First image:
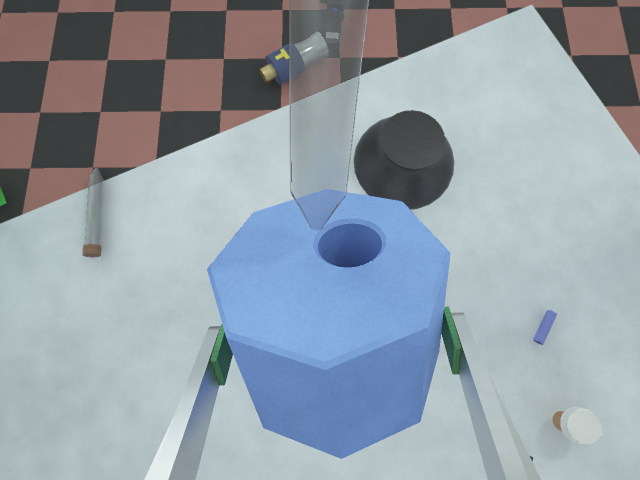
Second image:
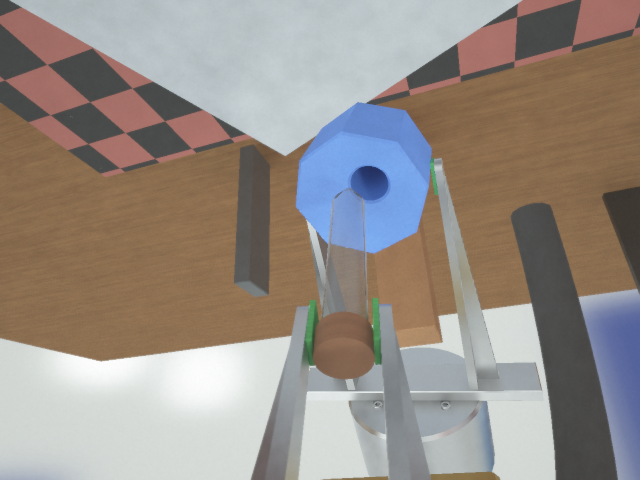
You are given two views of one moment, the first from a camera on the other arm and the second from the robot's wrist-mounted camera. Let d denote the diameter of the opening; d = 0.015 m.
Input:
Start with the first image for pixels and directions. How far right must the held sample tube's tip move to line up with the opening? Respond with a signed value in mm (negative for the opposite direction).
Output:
7.1
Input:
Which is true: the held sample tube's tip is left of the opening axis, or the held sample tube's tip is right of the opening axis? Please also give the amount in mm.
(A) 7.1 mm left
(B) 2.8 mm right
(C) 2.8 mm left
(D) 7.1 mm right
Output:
A
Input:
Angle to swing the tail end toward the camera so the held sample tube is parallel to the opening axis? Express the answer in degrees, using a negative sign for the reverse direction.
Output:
-5
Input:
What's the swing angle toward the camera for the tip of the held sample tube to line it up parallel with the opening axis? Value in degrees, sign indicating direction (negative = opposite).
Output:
5
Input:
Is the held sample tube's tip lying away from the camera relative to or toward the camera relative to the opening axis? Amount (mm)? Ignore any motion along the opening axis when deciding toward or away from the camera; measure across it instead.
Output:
Away, 1.4 mm
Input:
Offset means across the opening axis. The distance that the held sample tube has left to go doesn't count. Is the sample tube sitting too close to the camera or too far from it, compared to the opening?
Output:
Too far
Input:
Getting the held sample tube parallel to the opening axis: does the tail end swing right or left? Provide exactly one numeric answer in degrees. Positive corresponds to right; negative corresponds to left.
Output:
-9
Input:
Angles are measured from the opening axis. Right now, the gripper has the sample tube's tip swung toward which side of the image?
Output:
Left
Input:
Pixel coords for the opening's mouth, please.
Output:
(349, 241)
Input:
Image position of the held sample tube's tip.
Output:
(316, 225)
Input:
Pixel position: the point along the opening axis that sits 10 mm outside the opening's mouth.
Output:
(346, 207)
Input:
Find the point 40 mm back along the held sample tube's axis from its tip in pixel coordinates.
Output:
(326, 51)
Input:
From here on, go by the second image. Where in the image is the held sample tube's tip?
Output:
(348, 191)
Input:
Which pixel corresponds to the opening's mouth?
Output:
(368, 184)
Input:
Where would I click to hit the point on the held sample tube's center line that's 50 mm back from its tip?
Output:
(346, 272)
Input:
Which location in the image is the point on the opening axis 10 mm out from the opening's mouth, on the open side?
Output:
(365, 196)
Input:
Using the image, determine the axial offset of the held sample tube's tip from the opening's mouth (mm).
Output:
4.7 mm
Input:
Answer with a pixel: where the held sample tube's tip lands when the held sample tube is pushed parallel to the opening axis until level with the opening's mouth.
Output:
(350, 185)
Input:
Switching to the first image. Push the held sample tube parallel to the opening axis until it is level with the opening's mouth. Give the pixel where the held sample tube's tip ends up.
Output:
(318, 241)
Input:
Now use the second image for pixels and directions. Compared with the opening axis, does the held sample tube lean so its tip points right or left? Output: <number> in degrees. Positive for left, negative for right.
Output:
10
